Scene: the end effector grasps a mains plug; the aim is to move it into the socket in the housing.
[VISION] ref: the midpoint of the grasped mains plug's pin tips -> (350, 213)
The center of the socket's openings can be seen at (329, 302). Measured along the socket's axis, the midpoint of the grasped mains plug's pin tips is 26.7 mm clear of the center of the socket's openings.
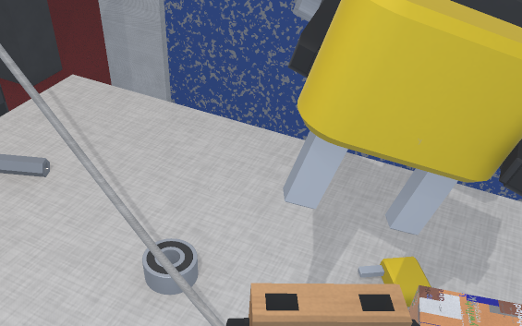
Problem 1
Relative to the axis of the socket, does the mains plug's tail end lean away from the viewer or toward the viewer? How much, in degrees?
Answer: Away, 6°
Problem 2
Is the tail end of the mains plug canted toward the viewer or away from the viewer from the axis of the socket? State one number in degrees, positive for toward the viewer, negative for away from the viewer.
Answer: -6
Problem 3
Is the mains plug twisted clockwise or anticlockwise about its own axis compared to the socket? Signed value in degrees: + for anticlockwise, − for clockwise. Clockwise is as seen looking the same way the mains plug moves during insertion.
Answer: 0
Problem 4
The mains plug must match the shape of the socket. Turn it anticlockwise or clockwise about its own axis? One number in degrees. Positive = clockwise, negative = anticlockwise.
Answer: 0
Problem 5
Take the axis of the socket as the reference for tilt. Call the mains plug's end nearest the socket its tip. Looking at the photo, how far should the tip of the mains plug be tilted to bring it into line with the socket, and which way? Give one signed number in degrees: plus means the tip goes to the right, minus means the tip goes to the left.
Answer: 15°
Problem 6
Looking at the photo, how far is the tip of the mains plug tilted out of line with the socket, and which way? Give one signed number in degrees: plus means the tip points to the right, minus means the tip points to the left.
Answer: -15°
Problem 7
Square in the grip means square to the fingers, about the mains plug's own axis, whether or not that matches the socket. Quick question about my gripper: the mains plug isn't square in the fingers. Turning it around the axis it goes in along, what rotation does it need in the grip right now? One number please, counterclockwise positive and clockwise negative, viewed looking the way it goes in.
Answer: -31°
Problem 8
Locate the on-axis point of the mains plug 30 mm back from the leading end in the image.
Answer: (435, 73)
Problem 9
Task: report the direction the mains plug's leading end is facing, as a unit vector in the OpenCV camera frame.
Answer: [-0.31, 0.72, 0.62]
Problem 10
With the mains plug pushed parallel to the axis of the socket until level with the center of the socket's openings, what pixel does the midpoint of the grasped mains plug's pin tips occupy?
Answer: (329, 303)
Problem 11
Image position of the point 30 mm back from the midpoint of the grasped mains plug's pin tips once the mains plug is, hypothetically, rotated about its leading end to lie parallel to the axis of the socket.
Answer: (385, 65)
